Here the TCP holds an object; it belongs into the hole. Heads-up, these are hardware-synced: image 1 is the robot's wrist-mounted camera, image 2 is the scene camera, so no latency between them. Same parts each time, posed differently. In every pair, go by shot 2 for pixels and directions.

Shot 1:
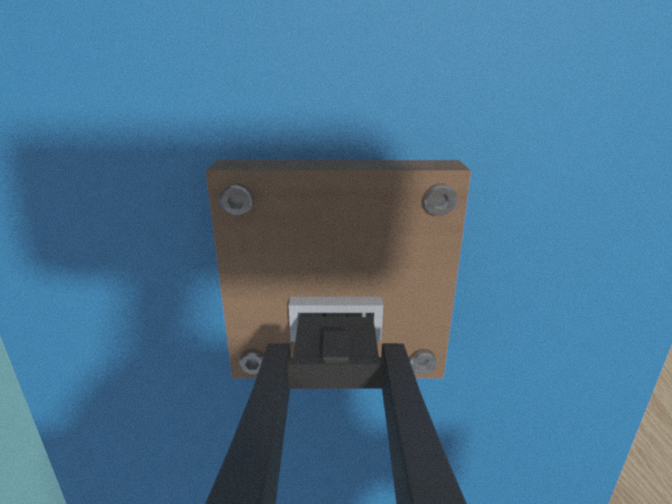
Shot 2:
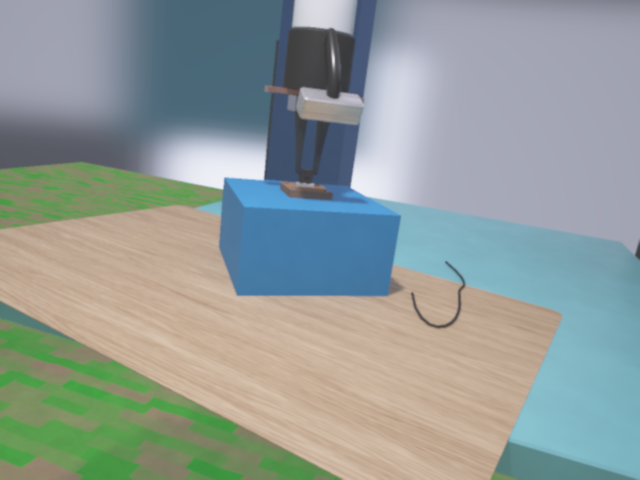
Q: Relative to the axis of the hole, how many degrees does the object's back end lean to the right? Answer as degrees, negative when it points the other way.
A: 0.0
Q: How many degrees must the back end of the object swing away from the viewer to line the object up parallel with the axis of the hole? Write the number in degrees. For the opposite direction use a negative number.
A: 0.0
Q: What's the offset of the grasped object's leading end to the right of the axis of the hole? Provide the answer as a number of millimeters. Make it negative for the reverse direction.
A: 0.0
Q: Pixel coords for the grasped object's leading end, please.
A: [305, 182]

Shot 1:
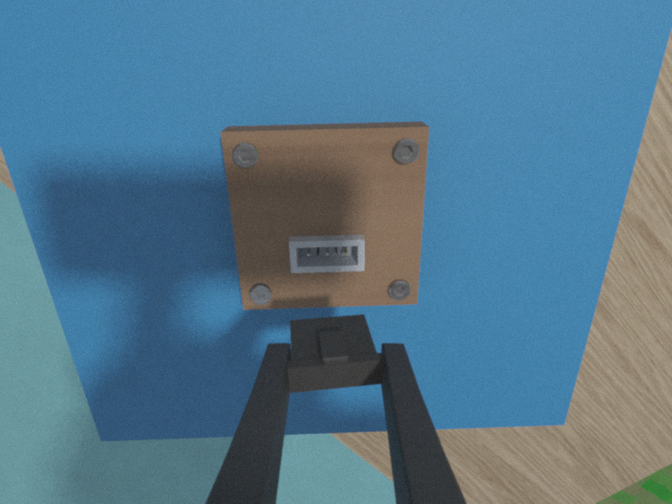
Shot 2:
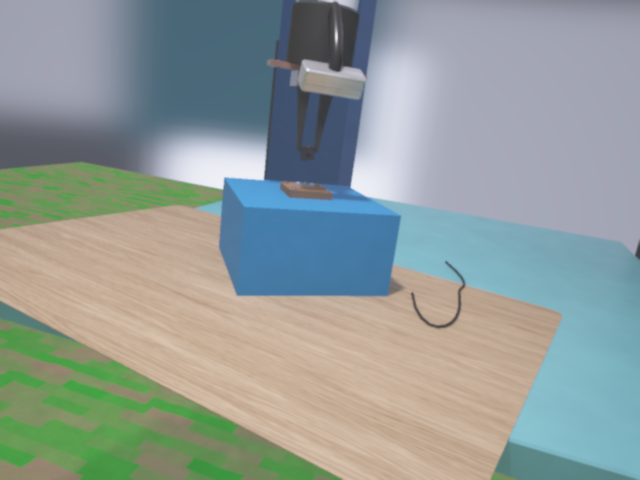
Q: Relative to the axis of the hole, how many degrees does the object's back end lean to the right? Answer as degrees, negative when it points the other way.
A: -5.2
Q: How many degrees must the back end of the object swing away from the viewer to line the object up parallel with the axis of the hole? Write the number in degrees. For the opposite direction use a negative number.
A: 1.7
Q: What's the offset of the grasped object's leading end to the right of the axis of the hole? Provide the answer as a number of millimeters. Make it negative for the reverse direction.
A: -0.7
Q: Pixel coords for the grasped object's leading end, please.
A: [307, 159]

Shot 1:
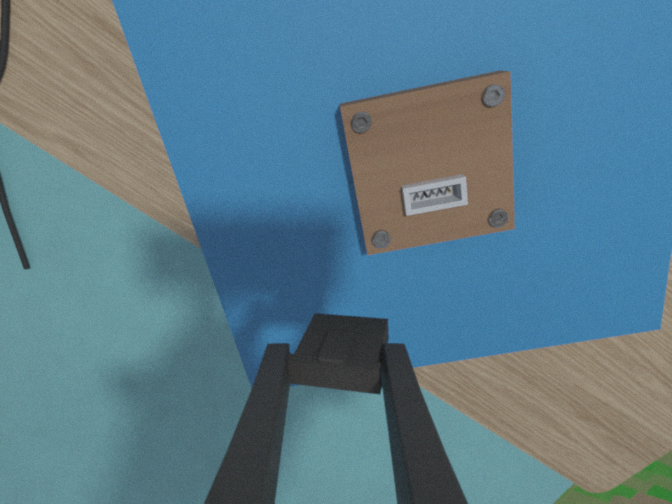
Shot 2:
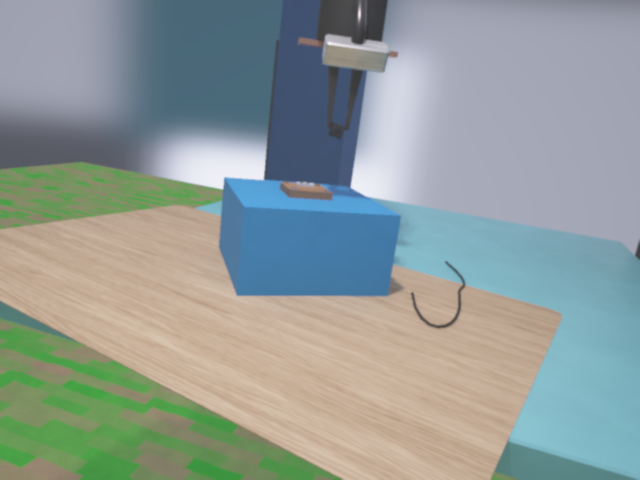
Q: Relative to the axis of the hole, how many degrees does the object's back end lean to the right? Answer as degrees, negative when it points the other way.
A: 14.1
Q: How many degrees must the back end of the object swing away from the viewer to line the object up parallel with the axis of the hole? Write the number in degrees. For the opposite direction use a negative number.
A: -4.9
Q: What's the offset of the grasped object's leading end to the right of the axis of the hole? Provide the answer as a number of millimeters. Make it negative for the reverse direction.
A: 26.9
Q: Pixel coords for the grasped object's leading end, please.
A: [333, 137]

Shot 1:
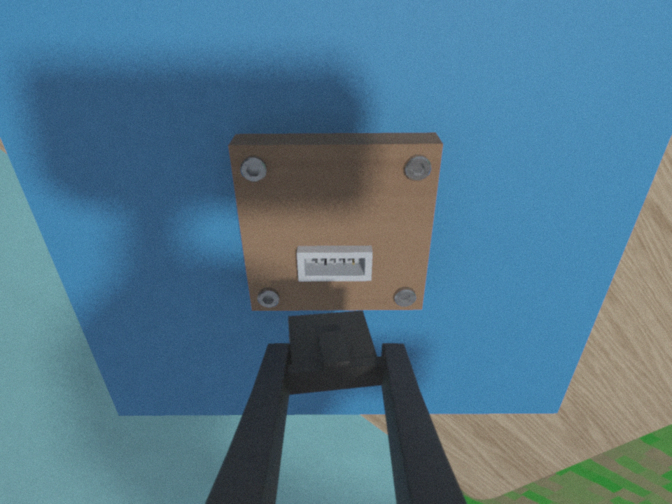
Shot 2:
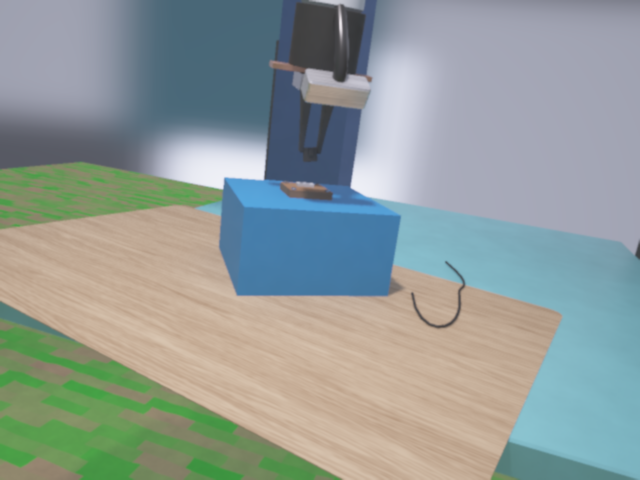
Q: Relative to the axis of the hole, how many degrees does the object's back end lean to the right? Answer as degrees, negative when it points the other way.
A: -8.2
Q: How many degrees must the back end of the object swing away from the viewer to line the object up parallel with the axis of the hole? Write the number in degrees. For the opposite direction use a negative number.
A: 2.3
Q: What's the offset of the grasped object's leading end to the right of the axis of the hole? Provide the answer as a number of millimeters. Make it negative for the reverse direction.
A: 3.0
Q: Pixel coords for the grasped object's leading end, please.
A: [310, 161]

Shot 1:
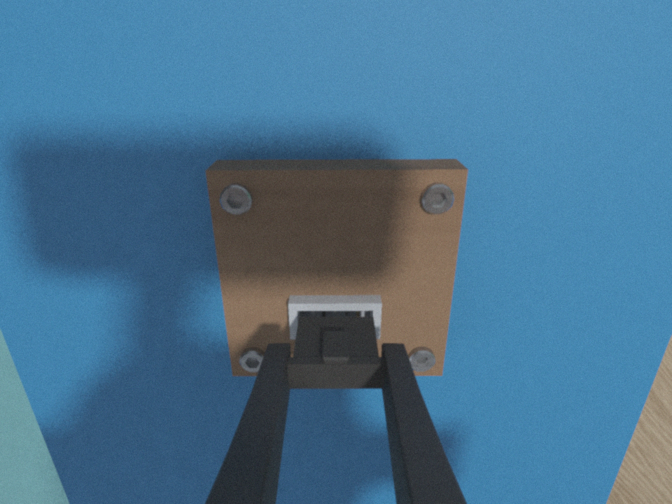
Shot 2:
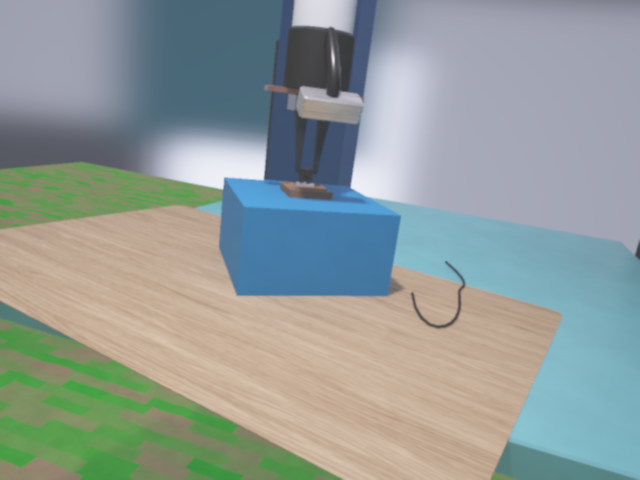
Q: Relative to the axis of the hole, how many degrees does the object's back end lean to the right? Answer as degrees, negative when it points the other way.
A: 0.1
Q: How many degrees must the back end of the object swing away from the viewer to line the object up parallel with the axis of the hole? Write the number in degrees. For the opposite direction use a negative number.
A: 0.0
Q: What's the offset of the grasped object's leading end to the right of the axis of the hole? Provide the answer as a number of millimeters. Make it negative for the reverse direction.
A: -0.2
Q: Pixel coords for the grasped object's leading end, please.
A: [305, 181]
